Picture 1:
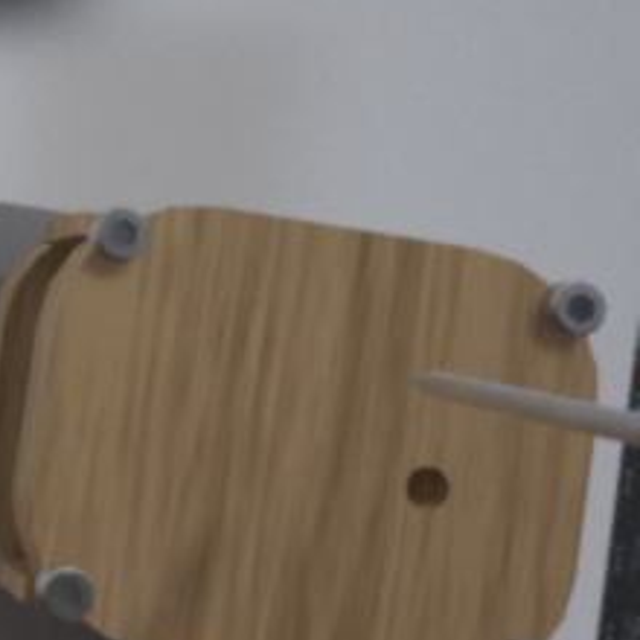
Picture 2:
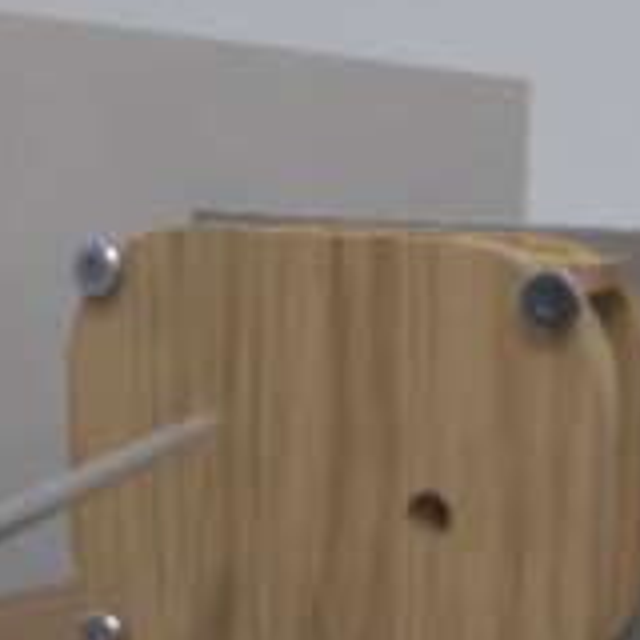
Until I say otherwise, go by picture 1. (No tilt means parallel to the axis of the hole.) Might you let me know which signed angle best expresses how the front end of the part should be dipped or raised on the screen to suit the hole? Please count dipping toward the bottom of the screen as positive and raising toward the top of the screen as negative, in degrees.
+6.5°
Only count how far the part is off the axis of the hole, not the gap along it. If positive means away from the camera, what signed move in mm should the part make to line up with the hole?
+15 mm
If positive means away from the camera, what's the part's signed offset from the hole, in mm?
-15 mm
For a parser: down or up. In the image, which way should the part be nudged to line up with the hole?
down
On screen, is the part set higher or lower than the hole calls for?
higher
